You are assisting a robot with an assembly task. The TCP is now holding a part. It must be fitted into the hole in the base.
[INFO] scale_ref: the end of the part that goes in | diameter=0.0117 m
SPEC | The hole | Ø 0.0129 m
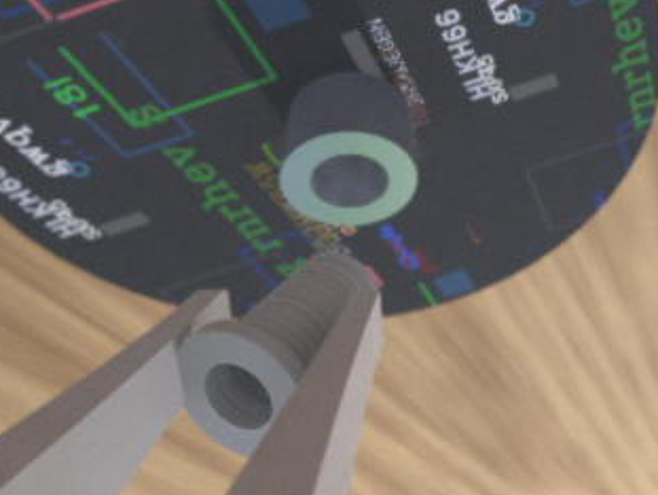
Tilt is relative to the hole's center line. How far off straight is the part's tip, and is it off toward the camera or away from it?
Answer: 18.7°, away from the camera
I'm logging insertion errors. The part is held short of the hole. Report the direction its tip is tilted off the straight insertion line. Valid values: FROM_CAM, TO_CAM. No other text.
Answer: FROM_CAM
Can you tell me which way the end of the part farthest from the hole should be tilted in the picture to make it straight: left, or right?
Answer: Right
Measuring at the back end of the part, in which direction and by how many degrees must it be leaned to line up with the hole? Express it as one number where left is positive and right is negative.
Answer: -28.8°
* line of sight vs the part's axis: 45.0°
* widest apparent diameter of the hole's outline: 79 px
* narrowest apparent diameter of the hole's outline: 54 px
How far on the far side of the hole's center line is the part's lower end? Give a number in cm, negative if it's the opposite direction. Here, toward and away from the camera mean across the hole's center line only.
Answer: -0.54
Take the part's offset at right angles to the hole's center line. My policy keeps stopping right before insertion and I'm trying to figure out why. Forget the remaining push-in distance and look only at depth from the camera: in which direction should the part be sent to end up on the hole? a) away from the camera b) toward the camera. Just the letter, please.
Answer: a
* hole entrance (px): x=350, y=181
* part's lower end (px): x=340, y=290
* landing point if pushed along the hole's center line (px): x=345, y=158
